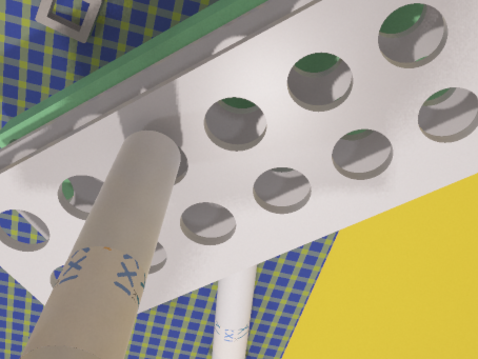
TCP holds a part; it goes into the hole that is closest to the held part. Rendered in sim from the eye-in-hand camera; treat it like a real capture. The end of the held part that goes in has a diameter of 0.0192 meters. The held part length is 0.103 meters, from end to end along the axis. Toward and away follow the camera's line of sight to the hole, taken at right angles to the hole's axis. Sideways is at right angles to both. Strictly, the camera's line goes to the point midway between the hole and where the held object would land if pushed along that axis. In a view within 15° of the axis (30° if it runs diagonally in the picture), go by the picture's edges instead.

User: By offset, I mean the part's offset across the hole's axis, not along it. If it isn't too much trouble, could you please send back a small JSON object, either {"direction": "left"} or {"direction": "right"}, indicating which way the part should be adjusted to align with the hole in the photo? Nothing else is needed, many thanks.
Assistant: {"direction": "right"}

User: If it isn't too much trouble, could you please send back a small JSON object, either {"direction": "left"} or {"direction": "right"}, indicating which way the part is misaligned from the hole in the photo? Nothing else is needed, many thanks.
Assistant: {"direction": "left"}

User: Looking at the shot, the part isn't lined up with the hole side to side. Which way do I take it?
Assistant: Right

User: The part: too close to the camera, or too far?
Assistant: Too close

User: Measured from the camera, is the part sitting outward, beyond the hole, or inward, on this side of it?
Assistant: Inward
